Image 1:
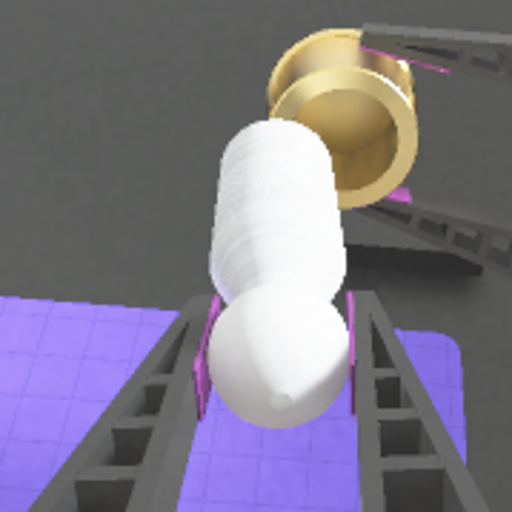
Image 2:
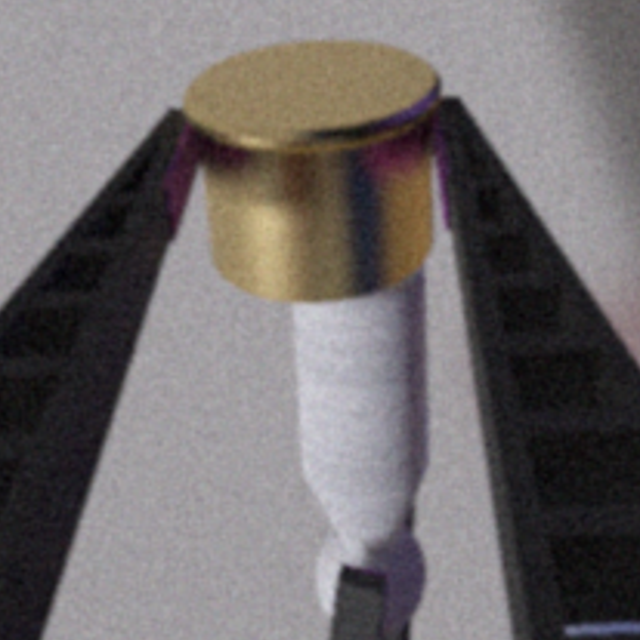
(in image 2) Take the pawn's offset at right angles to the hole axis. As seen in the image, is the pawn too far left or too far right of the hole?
Too far right
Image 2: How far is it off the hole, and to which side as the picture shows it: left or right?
4.9 mm to the right
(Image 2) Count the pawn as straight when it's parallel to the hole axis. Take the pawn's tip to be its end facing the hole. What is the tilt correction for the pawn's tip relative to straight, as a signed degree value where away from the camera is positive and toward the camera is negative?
-3.4°
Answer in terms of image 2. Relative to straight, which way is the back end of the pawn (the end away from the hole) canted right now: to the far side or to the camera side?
Camera side
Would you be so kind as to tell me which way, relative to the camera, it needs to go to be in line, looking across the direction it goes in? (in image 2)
Toward the camera
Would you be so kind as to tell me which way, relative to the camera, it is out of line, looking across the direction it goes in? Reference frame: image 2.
Away from the camera
